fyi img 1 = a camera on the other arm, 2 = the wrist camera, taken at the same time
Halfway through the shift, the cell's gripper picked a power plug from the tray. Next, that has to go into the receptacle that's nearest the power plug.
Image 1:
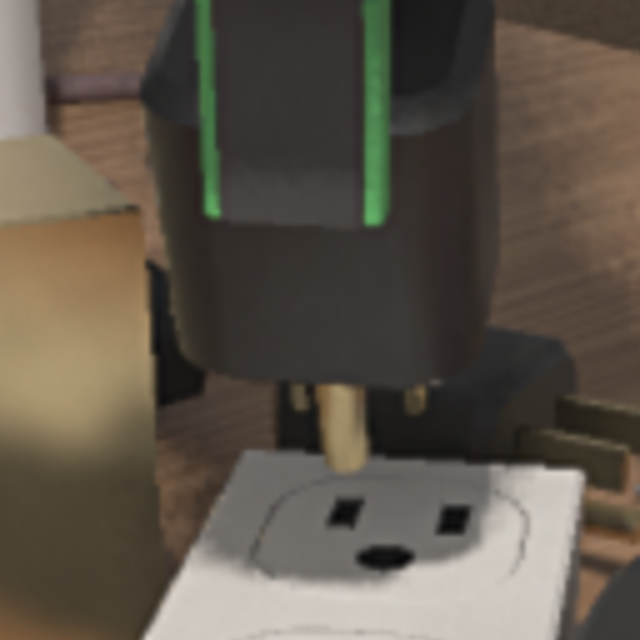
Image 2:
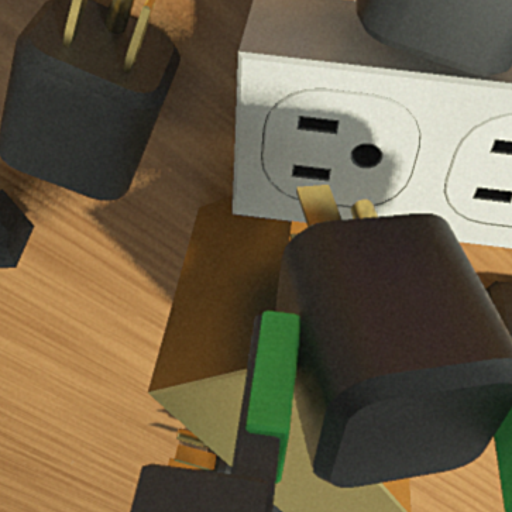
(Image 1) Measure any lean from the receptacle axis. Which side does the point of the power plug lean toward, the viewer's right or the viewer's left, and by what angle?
The viewer's right, 3°
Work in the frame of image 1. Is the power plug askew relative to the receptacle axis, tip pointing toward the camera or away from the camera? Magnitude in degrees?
Away, 17°
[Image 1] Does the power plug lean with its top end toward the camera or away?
toward
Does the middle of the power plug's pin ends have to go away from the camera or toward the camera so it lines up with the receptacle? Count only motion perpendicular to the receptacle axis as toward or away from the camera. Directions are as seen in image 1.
Toward
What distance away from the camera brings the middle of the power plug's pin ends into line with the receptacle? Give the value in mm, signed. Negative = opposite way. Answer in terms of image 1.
-0.8
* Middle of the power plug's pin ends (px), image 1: [354, 426]
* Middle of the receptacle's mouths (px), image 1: [393, 535]
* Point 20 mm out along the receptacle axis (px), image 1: [392, 370]
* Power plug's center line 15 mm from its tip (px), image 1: [345, 318]
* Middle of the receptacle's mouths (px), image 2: [338, 152]
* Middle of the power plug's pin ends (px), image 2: [333, 209]
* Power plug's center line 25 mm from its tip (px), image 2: [370, 306]
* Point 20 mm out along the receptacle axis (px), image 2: [335, 217]
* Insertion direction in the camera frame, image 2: [0.11, -0.69, 0.72]
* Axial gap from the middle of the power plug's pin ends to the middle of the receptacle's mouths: 13.0 mm
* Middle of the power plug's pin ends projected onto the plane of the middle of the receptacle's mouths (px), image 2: [335, 168]
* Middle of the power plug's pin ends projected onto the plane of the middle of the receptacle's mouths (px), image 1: [355, 532]
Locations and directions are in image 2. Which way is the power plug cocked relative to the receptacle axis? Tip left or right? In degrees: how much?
Left, 17°
